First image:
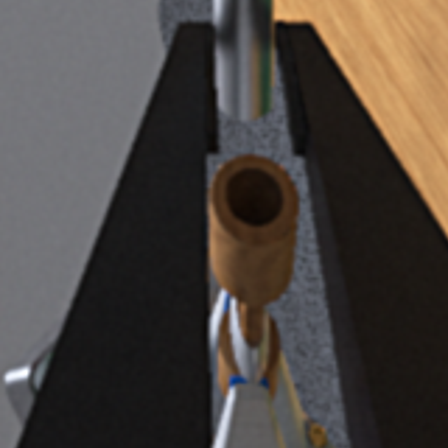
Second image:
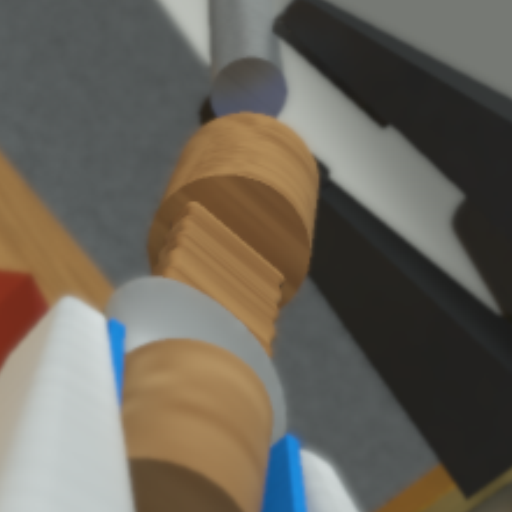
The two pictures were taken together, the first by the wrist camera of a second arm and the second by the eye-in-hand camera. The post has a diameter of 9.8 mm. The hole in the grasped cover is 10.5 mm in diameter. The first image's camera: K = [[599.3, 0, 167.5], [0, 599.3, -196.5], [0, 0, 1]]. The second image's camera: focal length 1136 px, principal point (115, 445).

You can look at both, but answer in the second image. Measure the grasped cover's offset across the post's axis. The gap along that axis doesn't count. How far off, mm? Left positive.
1 mm
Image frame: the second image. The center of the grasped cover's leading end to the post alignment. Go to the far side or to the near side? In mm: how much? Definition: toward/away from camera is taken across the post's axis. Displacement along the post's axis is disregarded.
near side, 1 mm
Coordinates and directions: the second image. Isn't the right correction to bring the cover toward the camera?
Yes
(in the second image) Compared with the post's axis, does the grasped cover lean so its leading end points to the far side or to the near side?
far side
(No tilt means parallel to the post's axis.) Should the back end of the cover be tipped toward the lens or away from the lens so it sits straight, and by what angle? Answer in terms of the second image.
Away from the lens, 8°
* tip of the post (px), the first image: (244, 98)
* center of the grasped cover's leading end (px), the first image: (254, 195)
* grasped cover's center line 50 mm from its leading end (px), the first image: (249, 338)
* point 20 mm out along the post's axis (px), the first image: (245, 191)
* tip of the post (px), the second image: (249, 94)
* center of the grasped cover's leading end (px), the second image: (246, 182)
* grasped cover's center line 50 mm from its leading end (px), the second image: (184, 416)
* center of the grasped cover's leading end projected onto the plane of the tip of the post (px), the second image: (239, 102)
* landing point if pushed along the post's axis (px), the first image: (253, 97)
